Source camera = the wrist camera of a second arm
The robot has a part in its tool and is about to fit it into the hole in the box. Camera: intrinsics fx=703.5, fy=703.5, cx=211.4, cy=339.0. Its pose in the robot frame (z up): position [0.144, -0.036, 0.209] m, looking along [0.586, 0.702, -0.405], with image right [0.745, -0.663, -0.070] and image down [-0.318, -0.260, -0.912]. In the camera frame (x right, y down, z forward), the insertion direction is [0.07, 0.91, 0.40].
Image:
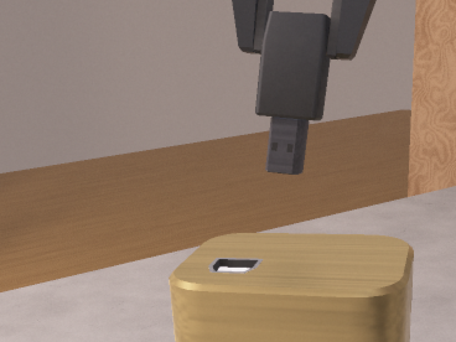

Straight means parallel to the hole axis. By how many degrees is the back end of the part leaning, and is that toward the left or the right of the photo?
8.6°, toward the right.
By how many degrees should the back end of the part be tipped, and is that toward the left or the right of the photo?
8.6°, toward the left.
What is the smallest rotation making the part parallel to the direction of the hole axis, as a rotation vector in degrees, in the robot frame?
[-2, -10, 0]
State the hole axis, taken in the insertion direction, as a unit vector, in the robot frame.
[0.00, 0.00, -1.00]
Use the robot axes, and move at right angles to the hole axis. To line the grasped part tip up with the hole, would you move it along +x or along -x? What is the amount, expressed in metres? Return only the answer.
-x, 0.0290 m
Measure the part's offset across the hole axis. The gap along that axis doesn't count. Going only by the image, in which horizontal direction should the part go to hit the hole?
Leftward
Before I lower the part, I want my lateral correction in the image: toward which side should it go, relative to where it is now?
The left.
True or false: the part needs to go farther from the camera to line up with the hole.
False
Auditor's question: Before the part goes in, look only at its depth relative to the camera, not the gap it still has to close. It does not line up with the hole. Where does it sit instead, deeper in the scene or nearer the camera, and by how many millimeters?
Deeper in the scene, 29.8 mm
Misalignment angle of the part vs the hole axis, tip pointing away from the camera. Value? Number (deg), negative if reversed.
-6.1
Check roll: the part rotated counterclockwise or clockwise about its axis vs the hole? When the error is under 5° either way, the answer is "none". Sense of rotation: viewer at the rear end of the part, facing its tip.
none
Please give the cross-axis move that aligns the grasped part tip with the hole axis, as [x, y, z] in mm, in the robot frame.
[-29.0, -13.2, 0.0]
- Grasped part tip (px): (282,172)
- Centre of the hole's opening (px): (233,265)
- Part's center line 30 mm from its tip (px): (298,31)
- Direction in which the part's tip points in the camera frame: [-0.09, 0.95, 0.31]
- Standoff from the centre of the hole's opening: 0.0121 m
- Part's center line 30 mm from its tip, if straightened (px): (278,30)
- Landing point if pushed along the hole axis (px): (284,223)
